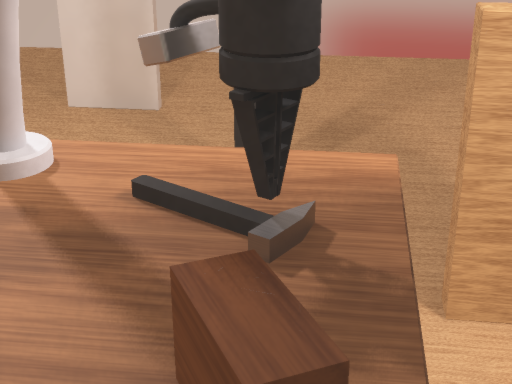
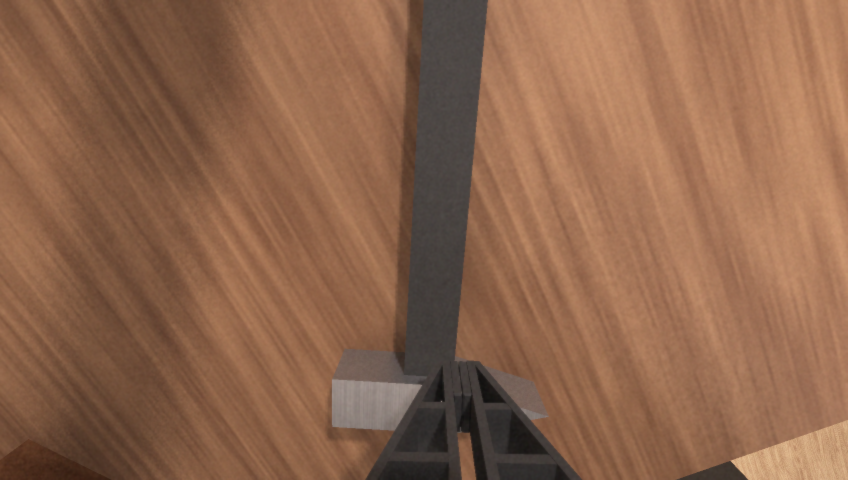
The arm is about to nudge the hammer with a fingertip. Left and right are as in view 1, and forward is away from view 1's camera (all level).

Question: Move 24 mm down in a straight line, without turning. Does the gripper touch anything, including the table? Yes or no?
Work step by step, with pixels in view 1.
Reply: Path of the gripper's tip: (268, 195) to (268, 223)
Height above the table: 32 mm to 7 mm
After 17 mm, a finger hits the hammer at (260, 213).
Answer: Yes
